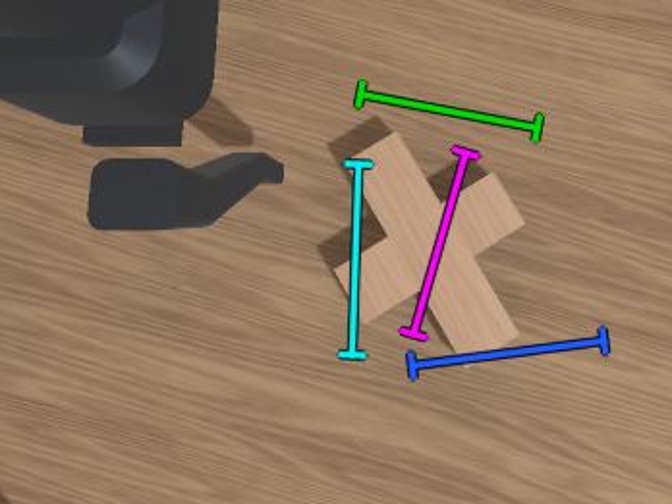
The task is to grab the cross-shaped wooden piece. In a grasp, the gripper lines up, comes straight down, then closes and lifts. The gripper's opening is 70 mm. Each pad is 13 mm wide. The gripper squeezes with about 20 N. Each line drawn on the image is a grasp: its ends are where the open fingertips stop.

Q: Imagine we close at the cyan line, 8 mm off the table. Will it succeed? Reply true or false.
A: false
